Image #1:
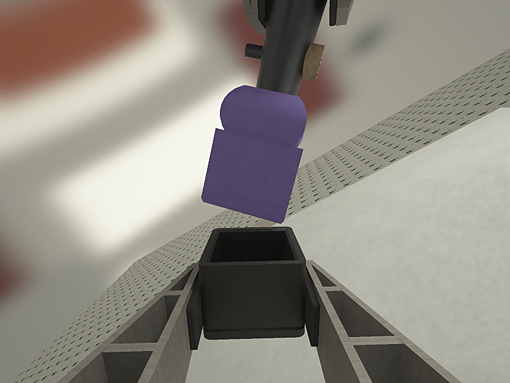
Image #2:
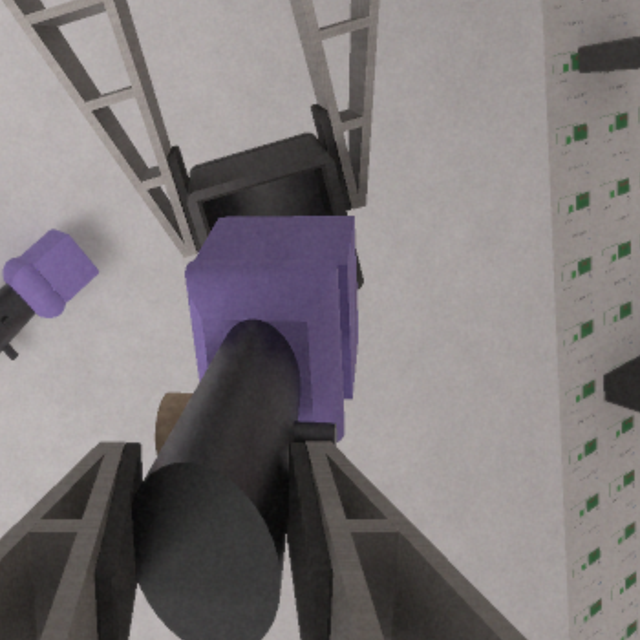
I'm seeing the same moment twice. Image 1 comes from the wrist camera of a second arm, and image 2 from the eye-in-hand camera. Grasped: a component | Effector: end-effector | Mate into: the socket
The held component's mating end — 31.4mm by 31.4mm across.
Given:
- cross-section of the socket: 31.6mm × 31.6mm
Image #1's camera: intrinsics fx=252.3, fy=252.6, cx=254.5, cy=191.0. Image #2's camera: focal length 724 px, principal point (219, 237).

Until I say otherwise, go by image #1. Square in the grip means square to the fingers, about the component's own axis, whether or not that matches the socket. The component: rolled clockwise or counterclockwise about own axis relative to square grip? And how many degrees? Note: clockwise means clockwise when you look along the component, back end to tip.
6 degrees counterclockwise

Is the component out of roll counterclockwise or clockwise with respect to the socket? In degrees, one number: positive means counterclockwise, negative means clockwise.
-11

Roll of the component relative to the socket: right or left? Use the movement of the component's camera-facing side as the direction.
left

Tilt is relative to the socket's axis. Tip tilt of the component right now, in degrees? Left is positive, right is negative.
+15°

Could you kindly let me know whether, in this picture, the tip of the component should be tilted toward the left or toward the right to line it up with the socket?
The tip should be tilted toward the right.

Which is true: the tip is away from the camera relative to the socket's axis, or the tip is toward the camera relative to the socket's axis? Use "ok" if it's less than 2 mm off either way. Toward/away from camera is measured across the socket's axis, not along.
away

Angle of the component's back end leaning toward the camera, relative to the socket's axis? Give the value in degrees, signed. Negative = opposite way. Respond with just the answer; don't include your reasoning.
-1

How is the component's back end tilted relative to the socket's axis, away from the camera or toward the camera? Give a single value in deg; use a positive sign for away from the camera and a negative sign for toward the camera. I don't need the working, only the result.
+1
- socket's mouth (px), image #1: (252, 242)
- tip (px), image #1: (248, 205)
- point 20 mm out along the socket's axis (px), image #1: (251, 196)
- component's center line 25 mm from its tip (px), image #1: (263, 146)
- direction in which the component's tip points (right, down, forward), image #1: [-0.24, 0.96, 0.17]
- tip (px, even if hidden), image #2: (290, 274)
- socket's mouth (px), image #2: (277, 242)
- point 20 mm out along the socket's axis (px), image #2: (285, 271)
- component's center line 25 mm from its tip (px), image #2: (274, 327)
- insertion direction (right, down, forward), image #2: [-0.02, -0.32, 0.95]
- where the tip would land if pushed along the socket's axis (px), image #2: (284, 252)
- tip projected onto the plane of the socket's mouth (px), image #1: (249, 239)

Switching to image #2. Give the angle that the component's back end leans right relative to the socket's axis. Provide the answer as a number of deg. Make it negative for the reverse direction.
-15

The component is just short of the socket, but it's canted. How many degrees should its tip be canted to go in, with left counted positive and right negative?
+15°

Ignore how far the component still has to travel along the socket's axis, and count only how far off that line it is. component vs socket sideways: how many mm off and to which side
1 mm, right

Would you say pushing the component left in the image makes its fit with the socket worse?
No
